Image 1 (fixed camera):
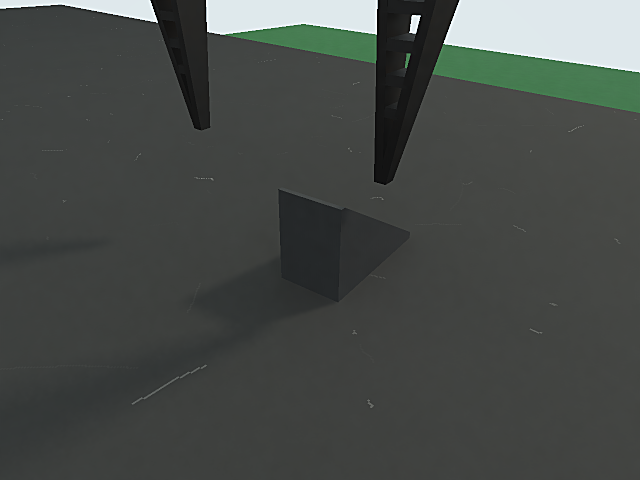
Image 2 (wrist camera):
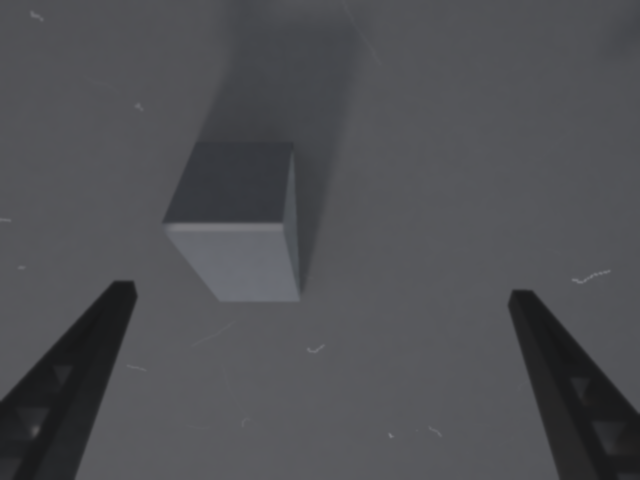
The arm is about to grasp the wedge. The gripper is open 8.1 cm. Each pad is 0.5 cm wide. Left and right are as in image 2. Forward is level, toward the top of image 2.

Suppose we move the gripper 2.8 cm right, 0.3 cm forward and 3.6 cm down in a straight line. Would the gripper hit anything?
Yes
